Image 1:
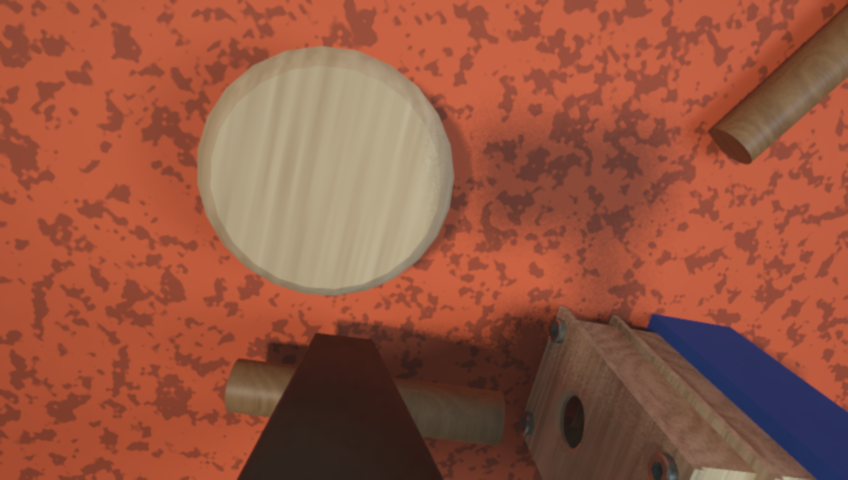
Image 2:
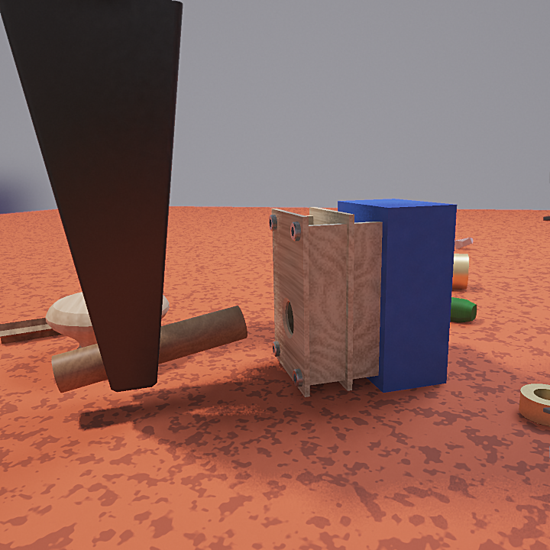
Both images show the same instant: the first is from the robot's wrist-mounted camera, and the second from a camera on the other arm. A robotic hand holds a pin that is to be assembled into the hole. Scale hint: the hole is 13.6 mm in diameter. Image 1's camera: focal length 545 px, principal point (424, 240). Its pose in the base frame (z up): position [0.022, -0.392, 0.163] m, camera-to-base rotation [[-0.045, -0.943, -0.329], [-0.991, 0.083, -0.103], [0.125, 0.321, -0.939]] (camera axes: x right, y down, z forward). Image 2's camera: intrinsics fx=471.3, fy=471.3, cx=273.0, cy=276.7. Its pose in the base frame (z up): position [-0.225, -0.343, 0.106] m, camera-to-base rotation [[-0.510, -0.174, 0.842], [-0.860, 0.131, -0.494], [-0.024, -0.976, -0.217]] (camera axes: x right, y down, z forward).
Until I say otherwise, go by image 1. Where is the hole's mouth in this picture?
(568, 420)

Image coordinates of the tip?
(499, 418)

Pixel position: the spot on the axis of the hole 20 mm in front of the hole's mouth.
(496, 411)

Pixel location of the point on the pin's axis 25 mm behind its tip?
(402, 406)

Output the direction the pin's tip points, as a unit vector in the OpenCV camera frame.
[0.99, 0.13, 0.02]

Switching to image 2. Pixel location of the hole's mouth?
(287, 318)

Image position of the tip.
(241, 321)

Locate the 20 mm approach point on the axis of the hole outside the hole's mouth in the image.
(238, 323)

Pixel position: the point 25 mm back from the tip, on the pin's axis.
(178, 339)

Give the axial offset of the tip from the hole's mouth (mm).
19.2

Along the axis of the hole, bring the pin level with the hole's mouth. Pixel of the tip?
(288, 317)

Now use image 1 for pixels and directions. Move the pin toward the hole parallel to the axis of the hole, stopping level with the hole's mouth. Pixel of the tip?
(568, 427)

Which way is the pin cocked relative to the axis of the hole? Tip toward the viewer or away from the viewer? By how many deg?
10° toward

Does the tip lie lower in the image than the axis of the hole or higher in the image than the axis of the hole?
Lower

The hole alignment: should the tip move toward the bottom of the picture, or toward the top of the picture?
Up

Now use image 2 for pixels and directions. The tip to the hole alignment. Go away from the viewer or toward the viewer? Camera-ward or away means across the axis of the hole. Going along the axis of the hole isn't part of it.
Away
